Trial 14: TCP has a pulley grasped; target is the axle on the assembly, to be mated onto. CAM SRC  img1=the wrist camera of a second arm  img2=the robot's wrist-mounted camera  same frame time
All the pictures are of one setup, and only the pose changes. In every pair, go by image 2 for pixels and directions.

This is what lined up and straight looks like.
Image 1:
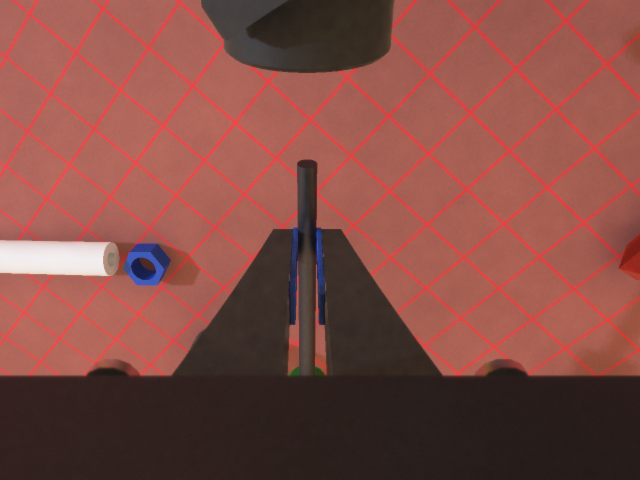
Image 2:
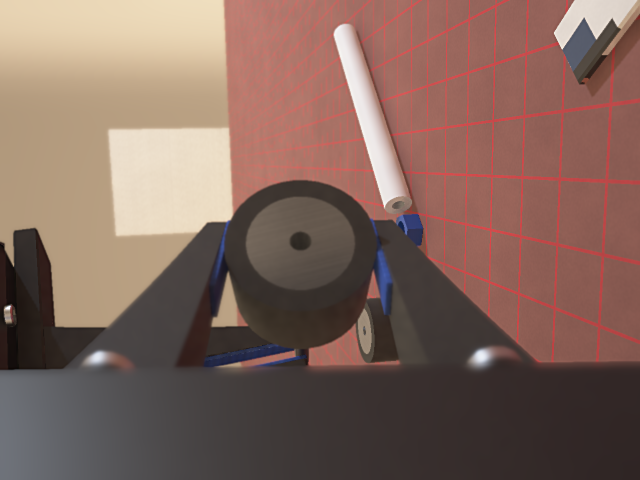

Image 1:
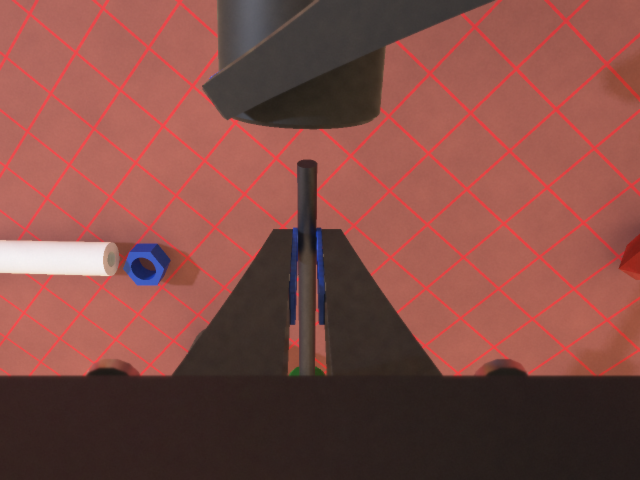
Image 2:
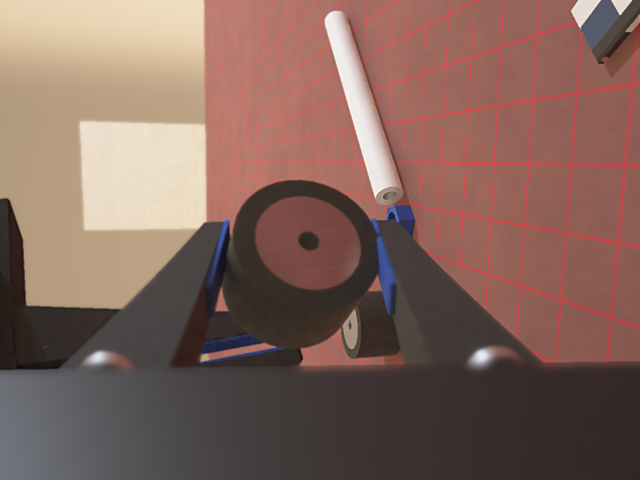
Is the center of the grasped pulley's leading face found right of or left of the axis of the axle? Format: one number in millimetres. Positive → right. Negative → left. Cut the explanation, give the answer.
-2.7
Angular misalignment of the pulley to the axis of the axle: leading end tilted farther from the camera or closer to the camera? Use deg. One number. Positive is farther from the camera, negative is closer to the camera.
-1.5
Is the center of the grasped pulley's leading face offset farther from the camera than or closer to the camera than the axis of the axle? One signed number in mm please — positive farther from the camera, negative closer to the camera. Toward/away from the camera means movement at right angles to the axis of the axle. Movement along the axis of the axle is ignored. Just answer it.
0.4
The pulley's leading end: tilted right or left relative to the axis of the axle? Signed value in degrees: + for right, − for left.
-9.9
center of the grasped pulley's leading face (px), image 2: [287, 287]
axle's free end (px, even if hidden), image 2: [297, 311]
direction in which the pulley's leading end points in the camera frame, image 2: [-0.24, 0.51, 0.83]

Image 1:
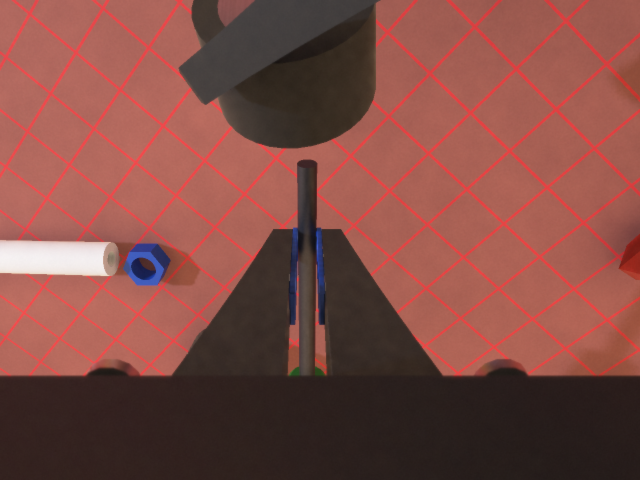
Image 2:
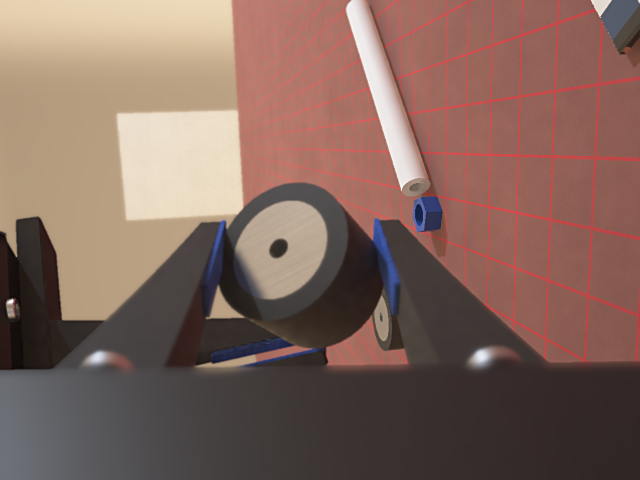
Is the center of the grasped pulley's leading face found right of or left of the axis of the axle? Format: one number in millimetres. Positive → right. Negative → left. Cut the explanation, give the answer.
0.8
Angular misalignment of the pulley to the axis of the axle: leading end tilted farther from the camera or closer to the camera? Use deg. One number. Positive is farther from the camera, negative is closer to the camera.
2.1
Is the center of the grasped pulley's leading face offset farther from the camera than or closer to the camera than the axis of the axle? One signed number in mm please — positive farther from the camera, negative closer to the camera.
2.1
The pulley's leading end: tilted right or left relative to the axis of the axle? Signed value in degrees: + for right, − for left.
26.4
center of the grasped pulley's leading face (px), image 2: [323, 284]
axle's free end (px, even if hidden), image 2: [319, 318]
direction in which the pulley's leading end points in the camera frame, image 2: [0.46, 0.41, 0.79]

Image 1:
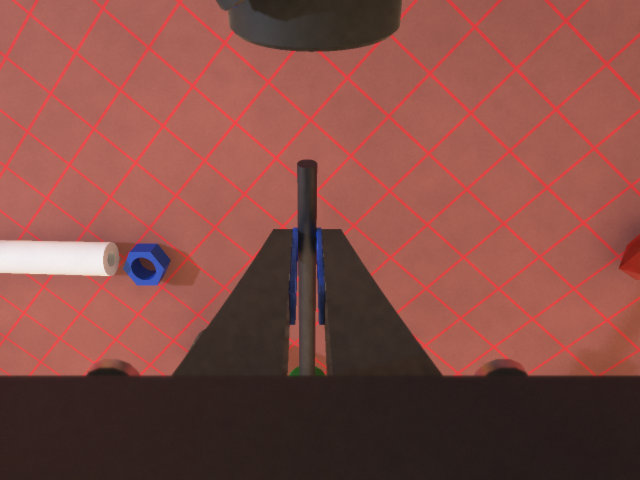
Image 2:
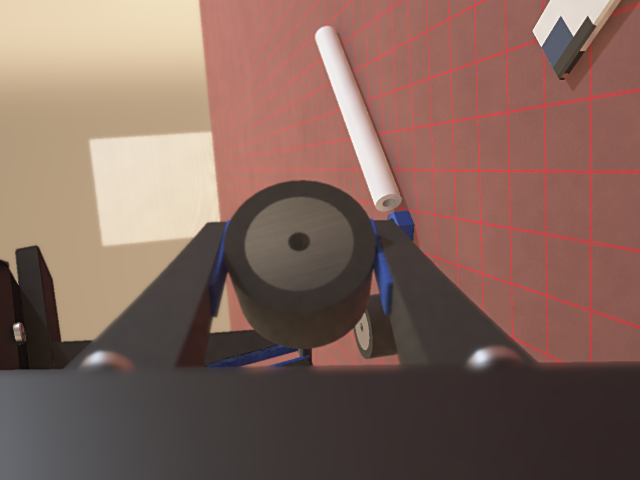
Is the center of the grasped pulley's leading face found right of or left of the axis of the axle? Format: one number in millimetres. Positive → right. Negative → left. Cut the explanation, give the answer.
0.1
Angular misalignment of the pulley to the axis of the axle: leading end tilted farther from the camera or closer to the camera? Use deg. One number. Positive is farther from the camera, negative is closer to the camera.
0.3
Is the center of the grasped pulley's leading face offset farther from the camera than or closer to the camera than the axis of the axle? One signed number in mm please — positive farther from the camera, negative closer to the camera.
-1.3
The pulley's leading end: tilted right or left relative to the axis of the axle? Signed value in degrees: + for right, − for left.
2.3
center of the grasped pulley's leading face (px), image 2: [304, 287]
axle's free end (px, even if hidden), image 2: [304, 327]
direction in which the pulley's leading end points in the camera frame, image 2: [0.04, 0.51, 0.86]

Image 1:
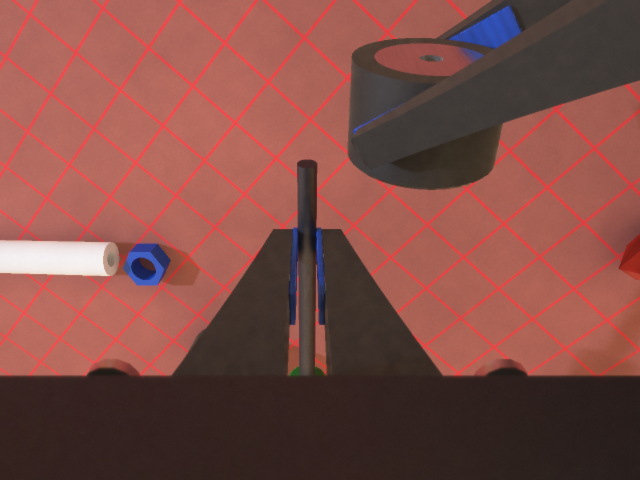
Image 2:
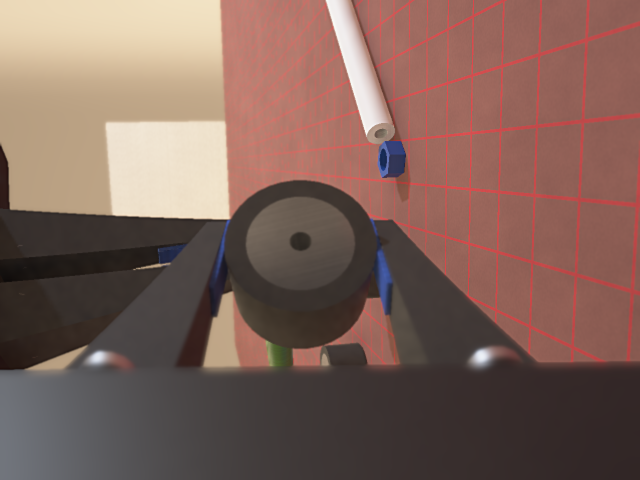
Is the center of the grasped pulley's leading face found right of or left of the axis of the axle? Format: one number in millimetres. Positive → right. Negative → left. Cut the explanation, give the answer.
6.7
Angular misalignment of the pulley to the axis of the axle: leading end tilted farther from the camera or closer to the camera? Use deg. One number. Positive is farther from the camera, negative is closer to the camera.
0.1
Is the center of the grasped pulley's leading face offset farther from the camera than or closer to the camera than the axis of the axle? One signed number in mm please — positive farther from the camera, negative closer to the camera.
-20.7
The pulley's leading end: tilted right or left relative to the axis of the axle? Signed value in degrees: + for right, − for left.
-0.1
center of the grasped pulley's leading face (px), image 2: [300, 287]
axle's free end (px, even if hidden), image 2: [265, 208]
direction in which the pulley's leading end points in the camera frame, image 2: [-0.01, 0.51, 0.86]

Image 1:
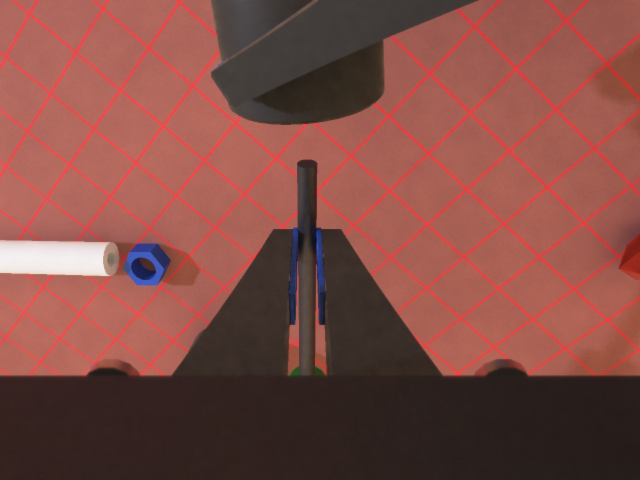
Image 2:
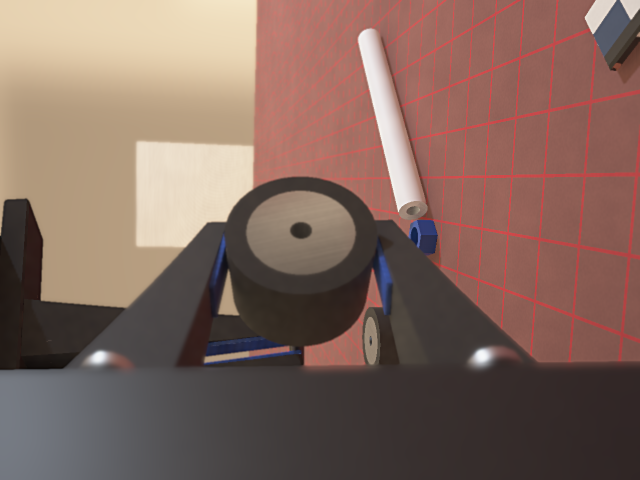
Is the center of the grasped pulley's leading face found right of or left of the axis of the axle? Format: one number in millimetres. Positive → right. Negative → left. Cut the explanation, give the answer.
0.9
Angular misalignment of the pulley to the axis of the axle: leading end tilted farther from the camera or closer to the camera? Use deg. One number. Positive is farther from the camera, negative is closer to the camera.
-5.5
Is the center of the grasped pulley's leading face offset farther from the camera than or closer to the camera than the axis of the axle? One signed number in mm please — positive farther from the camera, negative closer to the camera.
0.4
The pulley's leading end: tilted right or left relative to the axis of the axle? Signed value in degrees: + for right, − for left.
-1.0
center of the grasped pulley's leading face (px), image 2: [299, 288]
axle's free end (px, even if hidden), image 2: [296, 316]
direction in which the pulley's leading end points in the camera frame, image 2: [-0.02, 0.63, 0.78]
